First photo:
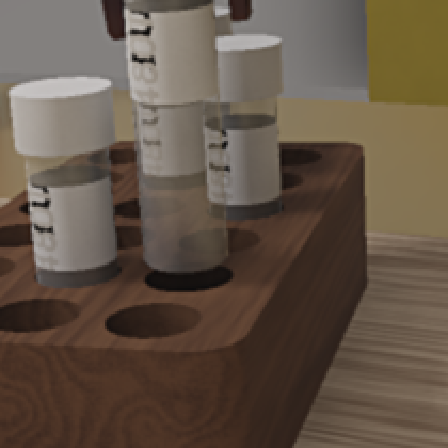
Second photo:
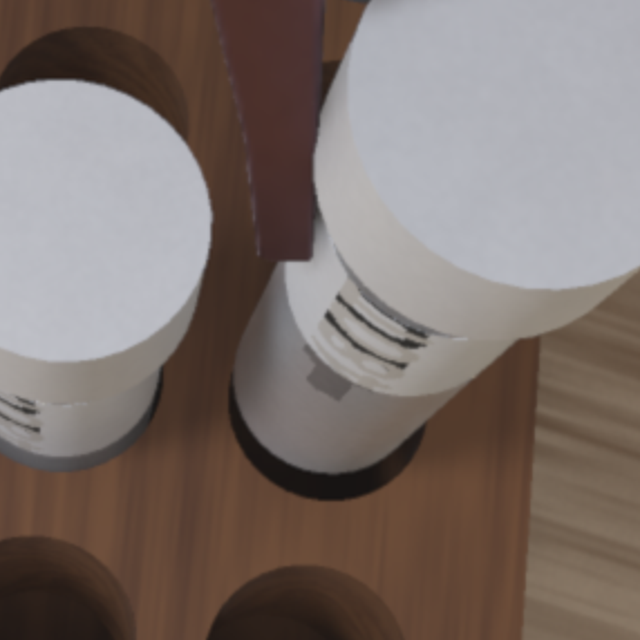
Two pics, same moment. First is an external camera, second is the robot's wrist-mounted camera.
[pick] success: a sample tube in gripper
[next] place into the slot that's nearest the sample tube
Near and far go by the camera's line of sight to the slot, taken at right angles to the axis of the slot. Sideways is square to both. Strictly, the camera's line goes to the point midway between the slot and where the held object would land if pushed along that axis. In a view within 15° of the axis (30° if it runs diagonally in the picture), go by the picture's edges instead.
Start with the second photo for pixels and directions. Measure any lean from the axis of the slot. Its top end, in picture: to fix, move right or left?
left
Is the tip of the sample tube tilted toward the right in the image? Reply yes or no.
no
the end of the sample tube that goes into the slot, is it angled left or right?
left
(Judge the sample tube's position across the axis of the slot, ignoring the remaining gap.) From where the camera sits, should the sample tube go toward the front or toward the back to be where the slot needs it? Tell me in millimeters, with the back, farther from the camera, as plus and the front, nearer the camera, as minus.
-1.0 mm
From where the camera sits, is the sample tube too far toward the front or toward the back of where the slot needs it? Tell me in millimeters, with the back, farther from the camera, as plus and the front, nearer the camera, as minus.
+1.0 mm
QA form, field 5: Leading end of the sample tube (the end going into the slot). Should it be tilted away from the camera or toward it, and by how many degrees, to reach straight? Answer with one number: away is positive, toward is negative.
-3°
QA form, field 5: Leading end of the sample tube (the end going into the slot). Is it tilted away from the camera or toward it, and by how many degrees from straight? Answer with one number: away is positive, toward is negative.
3°
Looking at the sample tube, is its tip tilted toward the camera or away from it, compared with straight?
away
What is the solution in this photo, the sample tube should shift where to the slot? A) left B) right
B
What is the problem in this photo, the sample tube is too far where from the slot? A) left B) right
A
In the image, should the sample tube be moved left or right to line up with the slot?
Right
